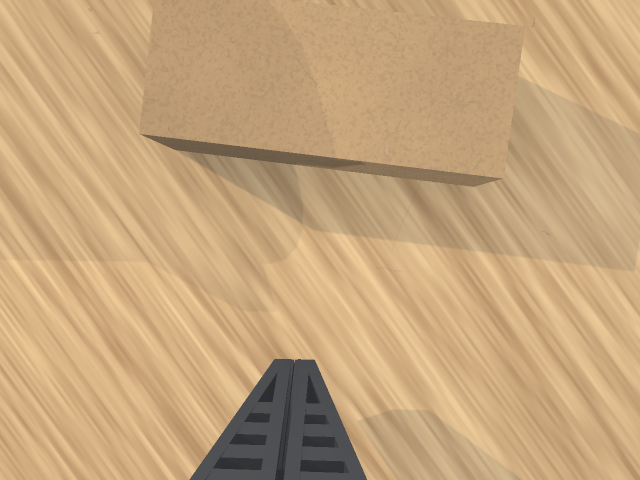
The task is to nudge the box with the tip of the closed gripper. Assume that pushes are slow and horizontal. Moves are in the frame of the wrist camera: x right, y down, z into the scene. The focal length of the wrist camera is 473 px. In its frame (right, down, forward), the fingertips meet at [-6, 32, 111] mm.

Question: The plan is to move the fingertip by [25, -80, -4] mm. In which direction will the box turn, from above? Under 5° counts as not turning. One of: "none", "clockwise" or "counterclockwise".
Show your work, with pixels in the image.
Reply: The push goes from [295, 374] to [403, 28].
In the image, it goes mostly up.
The center of mass is at [329, 95]. Projected to the push's height, it's at [328, 91].
The push's line passes right of the center of mass.
Pushing up, right of the center of mass, turns it counterclockwise.
Answer: counterclockwise
